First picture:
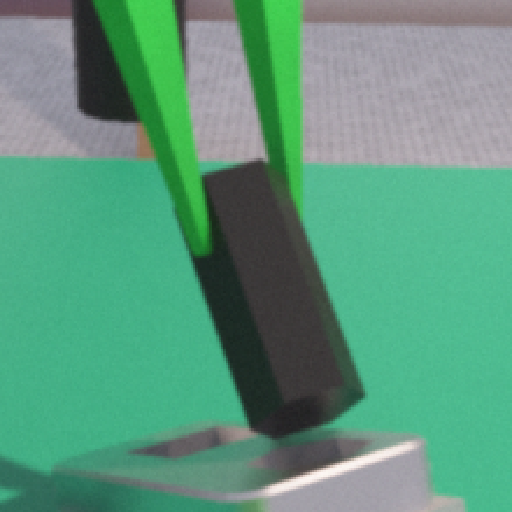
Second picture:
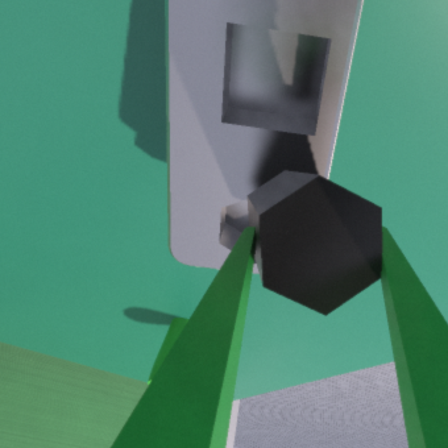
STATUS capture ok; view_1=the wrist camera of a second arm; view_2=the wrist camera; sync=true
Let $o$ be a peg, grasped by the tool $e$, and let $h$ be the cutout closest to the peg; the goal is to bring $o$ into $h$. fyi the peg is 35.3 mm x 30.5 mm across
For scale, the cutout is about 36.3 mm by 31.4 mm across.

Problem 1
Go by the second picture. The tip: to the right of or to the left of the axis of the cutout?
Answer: right
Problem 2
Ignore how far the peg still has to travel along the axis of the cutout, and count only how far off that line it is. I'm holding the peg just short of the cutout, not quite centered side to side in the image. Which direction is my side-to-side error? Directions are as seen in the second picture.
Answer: Rightward.
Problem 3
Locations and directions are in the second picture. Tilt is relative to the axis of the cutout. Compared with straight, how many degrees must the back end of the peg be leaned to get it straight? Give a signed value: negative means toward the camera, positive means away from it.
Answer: +27°
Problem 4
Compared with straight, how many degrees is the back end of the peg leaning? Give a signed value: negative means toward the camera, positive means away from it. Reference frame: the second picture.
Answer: -27°
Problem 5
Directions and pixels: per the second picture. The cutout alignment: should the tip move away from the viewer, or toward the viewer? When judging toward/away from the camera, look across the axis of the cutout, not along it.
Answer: away
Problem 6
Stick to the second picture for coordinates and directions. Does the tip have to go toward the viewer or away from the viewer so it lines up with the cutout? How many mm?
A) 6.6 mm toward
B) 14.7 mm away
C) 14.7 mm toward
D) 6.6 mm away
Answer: B
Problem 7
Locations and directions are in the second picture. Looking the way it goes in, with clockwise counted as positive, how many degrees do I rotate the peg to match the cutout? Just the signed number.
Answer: +9
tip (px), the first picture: (308,413)
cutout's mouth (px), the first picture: (309,452)
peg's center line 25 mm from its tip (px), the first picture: (280,335)
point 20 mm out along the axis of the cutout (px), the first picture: (296,380)
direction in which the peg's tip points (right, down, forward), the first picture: [0.31, 0.92, -0.23]
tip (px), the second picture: (287,215)
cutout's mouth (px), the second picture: (257,230)
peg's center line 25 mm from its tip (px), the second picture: (296,223)
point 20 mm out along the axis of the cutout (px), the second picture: (252,259)
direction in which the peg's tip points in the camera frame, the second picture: [-0.15, -0.12, 0.98]
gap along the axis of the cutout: 7.8 mm
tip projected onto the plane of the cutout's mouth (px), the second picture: (288,205)
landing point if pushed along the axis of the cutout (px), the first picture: (313,439)
